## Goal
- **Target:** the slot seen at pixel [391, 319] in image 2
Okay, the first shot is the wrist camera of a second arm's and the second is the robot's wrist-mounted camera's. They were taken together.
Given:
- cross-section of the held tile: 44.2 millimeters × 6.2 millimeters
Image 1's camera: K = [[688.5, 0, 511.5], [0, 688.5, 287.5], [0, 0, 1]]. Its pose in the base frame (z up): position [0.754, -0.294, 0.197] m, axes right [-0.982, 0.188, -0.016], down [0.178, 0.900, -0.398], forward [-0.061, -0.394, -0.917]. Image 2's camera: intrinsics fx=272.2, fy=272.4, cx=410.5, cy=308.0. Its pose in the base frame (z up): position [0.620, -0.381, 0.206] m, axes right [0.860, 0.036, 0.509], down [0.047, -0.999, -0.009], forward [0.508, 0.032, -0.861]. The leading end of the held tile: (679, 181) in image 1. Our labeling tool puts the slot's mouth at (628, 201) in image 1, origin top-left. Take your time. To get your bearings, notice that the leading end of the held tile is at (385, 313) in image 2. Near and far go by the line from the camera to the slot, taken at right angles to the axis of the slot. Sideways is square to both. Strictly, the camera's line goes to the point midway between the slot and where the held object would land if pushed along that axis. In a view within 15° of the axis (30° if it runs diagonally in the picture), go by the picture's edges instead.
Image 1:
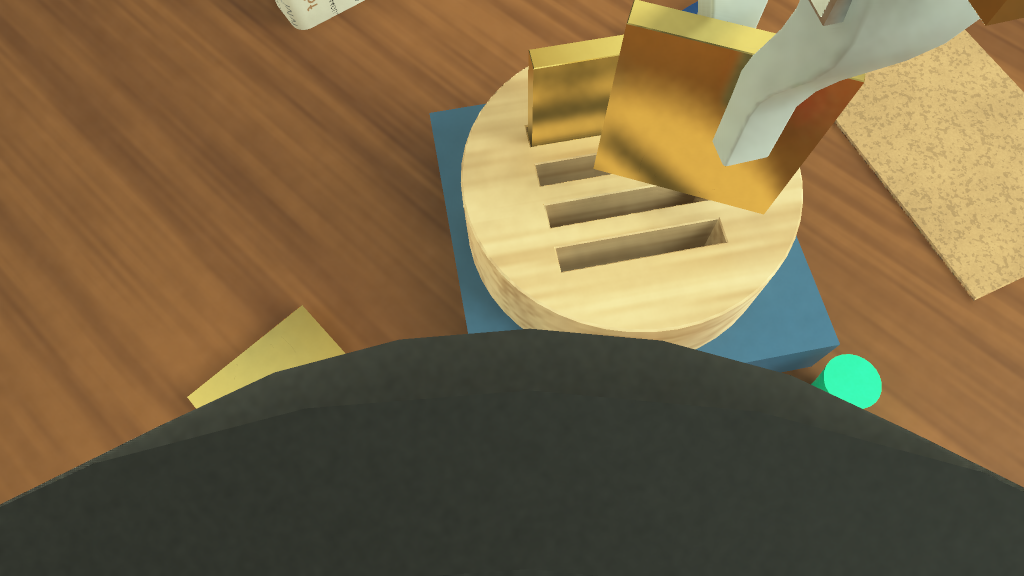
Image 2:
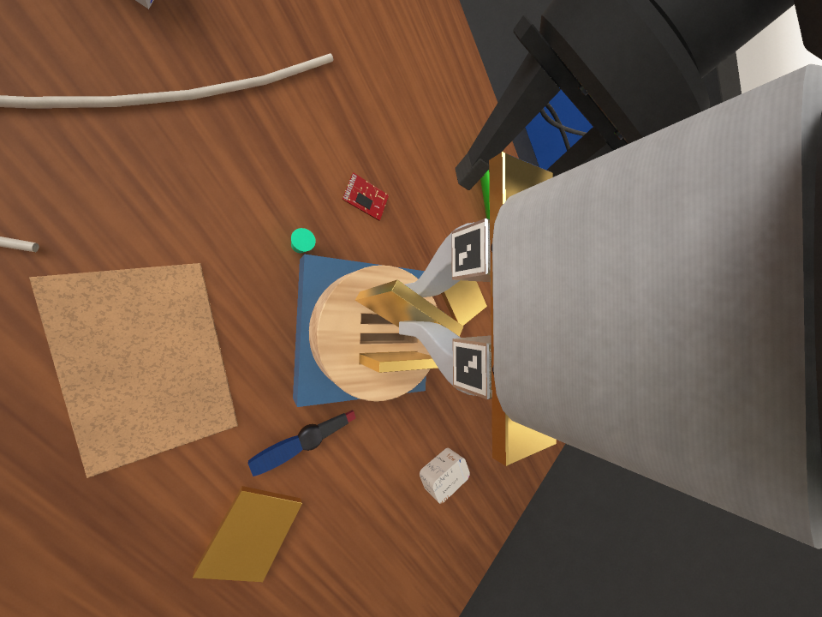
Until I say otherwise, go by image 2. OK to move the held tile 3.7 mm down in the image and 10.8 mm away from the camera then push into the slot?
Not yet. Swing the held tile's tail end 3 degrees down in the image, pivoting on its leading end. Twist it 28 degrees counterclockwise, as seen from its tail end. Then make that move, and slide it straight in.
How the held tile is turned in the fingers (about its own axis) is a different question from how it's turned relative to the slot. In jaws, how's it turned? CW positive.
+31°
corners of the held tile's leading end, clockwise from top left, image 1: (599, 149), (767, 194), (763, 214), (593, 169)
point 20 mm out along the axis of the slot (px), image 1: (639, 160)
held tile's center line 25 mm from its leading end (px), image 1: (706, 124)
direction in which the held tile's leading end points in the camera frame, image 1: [-0.01, 0.36, 0.93]
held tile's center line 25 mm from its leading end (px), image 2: (403, 312)
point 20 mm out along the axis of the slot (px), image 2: (405, 320)
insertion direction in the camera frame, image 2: [-0.51, 0.01, 0.86]
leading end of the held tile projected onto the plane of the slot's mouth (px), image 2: (377, 313)
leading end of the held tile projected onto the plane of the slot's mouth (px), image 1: (670, 206)
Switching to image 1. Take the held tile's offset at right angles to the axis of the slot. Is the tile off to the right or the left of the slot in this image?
The right
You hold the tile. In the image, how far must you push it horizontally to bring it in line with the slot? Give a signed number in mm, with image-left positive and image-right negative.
+11.2 mm
